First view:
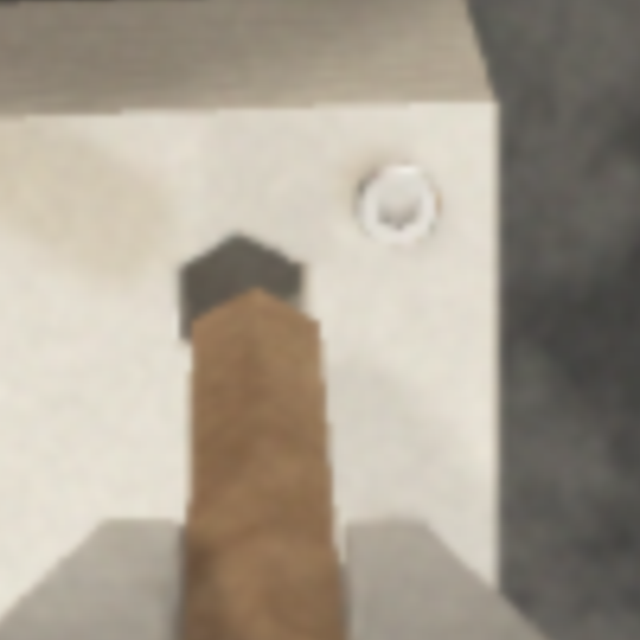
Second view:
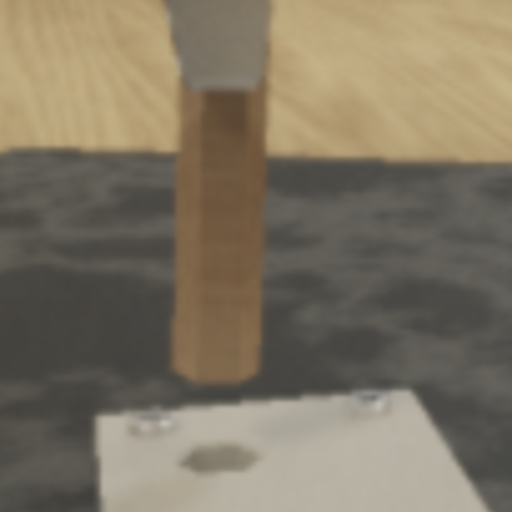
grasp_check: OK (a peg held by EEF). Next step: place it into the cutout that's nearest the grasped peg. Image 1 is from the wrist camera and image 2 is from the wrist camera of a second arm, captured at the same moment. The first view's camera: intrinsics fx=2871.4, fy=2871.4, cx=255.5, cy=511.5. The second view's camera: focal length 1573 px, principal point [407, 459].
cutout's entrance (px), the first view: [240, 304]
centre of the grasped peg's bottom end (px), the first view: [255, 355]
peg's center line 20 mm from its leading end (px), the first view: [260, 524]
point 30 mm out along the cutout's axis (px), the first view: [234, 500]
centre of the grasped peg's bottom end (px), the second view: [216, 370]
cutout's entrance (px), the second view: [219, 456]
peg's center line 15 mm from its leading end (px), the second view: [220, 211]
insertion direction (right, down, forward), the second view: [0.02, 0.93, 0.37]
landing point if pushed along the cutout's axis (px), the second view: [221, 453]
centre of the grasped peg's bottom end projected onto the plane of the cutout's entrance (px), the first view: [256, 308]

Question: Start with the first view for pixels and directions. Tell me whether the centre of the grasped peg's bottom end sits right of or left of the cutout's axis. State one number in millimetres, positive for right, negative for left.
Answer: +0.9

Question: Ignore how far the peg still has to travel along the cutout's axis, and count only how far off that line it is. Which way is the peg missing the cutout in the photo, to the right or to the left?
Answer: It's missing it to the right.

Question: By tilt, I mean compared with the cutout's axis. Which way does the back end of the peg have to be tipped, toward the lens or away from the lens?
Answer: Toward the lens

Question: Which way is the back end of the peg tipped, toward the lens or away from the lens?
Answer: Away from the lens
